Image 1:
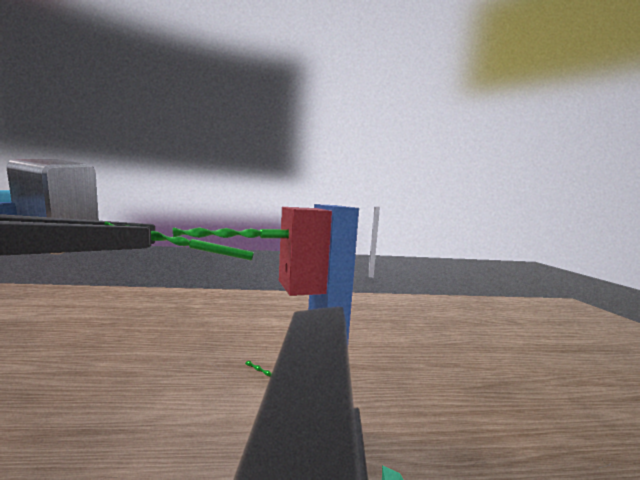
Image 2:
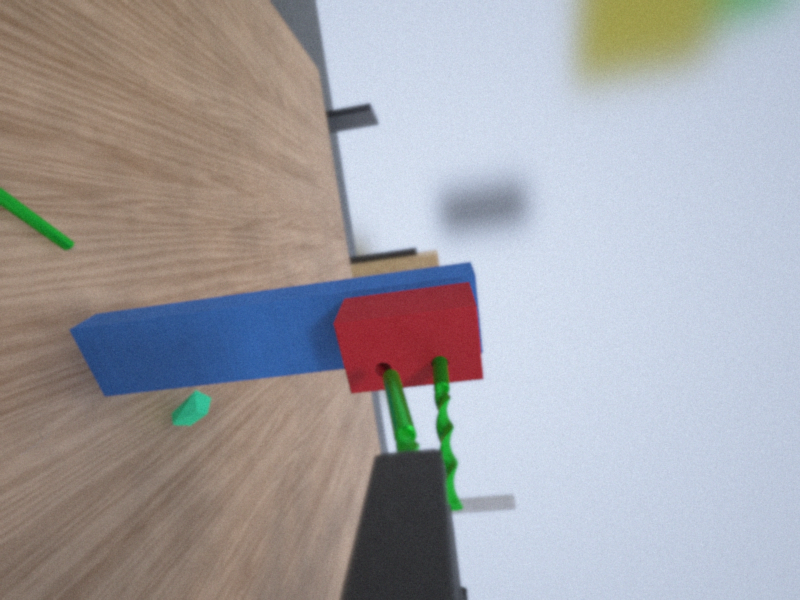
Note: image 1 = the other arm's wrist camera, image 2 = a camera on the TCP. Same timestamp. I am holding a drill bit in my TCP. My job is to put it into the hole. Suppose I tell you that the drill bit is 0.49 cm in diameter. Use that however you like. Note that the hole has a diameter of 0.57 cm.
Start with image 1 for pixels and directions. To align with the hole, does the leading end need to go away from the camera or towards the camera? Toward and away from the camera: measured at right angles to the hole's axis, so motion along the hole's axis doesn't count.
towards
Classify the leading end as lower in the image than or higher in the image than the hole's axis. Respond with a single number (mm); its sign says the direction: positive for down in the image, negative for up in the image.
-6.7
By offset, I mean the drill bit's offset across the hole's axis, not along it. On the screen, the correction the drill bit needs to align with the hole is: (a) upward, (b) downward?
(b) downward
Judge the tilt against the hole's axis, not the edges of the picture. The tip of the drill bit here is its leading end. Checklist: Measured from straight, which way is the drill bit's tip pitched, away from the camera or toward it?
The tip is pitched 8° toward the camera.
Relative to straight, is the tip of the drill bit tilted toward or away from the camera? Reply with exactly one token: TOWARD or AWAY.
TOWARD
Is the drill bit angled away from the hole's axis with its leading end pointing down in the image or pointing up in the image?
down
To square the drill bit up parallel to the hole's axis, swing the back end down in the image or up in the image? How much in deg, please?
down, 13°
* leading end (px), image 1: (253, 256)
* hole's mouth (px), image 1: (286, 268)
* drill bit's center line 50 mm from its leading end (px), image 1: (154, 235)
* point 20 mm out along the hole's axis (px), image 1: (248, 269)
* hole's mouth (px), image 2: (383, 369)
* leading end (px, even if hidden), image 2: (390, 377)
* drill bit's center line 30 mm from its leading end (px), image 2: (404, 430)
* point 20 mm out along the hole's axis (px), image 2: (377, 408)
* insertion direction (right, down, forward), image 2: [0.04, -0.39, 0.92]
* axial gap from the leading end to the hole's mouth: 16.9 mm
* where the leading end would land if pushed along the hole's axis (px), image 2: (394, 347)
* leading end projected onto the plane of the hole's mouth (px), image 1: (283, 256)
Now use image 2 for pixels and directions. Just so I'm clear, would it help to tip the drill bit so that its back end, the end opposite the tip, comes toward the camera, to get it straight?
No
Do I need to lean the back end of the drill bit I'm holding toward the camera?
No.
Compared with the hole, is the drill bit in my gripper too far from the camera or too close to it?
It's too close to the camera.
